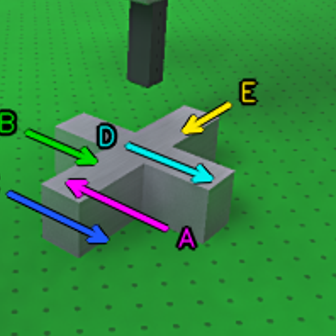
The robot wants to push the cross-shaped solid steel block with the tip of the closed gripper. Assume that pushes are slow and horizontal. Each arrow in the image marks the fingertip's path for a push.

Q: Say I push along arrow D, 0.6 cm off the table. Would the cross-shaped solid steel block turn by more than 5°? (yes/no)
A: yes
